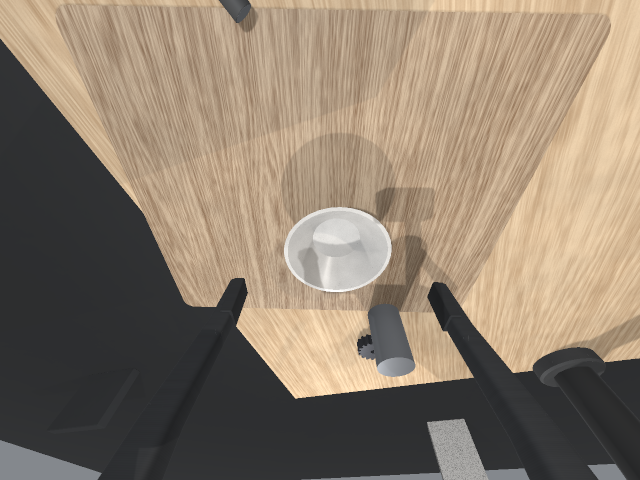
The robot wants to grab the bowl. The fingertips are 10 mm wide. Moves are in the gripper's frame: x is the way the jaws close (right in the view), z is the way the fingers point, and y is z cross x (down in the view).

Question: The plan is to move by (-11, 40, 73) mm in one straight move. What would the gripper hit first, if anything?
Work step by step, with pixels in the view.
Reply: Path of the gripper's tip: (337, 287) to (320, 260)
Height above the table: 117 mm to 44 mm
Nothing is in the way.
Answer: Nothing

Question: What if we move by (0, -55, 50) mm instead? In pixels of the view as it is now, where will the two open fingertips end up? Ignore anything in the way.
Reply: (253, 165) and (425, 168)

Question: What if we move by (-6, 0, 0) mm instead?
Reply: (236, 285) and (419, 289)

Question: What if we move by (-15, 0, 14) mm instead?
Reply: (228, 268) and (397, 272)

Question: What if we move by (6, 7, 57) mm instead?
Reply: (275, 240) and (409, 242)
